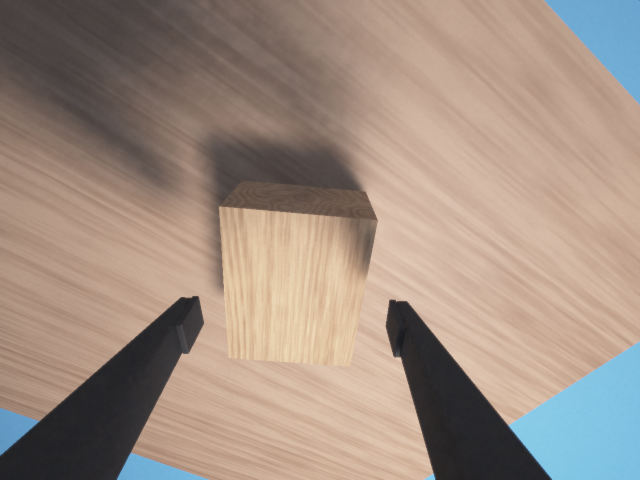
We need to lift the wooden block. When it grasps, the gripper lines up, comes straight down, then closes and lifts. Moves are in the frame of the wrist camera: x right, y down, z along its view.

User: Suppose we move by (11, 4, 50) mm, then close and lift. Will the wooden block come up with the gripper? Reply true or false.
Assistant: false

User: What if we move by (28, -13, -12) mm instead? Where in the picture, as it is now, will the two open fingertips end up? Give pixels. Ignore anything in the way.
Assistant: (273, 278) and (482, 282)

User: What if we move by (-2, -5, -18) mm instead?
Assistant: (174, 307) and (395, 311)

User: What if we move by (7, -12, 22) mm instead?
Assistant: (236, 271) and (391, 274)

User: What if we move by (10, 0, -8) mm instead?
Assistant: (220, 314) and (420, 317)

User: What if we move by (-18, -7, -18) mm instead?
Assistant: (120, 300) and (341, 304)
